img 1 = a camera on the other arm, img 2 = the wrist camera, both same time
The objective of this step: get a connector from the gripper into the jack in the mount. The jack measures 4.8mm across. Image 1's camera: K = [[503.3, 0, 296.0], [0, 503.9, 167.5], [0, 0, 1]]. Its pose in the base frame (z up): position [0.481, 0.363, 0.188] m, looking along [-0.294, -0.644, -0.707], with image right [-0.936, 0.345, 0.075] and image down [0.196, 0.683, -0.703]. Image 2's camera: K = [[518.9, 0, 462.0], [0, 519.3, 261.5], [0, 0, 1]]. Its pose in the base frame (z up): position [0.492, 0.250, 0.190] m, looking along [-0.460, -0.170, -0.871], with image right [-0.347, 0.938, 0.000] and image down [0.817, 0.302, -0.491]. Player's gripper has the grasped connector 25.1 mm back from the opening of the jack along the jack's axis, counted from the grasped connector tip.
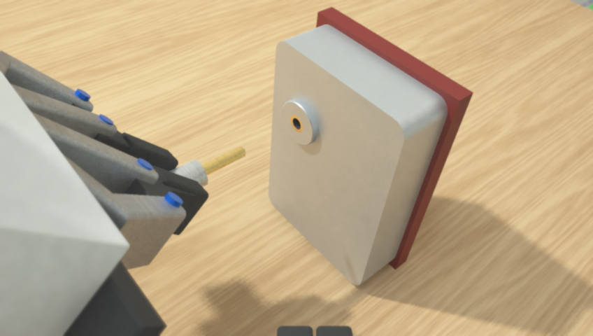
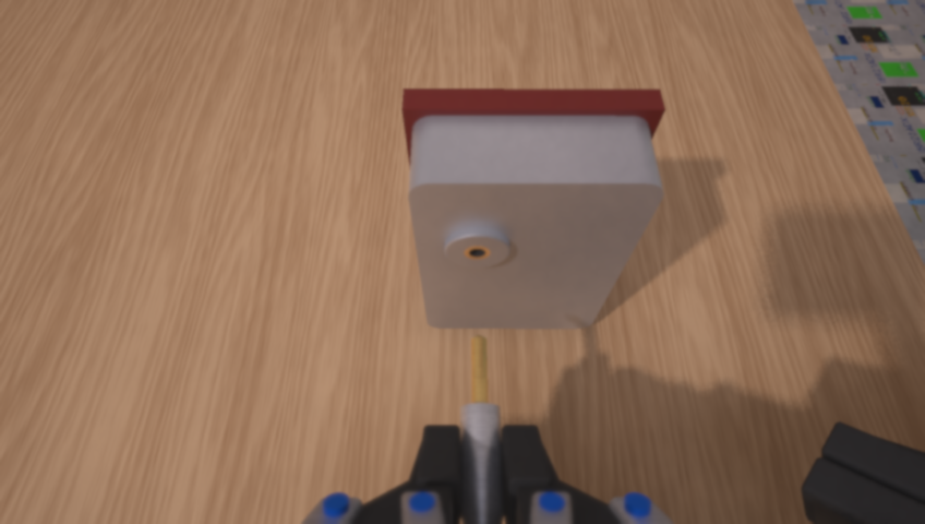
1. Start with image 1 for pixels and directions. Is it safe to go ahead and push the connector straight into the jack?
Yes. It's lined up and straight, so slide it straight in.
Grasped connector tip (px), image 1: [243, 150]
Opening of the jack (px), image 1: [296, 123]
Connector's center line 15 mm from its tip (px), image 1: [207, 168]
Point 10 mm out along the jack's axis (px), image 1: [276, 133]
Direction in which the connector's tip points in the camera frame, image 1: [0.76, -0.42, 0.50]
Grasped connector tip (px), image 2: [479, 337]
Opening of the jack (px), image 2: [477, 252]
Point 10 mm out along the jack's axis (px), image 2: [477, 284]
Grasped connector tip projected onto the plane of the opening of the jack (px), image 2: [477, 252]
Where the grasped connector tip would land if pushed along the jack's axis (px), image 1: [297, 124]

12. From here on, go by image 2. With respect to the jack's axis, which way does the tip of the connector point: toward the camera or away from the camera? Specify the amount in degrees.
0°

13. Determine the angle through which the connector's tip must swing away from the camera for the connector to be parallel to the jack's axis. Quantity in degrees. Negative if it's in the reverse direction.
0

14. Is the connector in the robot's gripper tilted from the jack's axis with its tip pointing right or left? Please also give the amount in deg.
0°
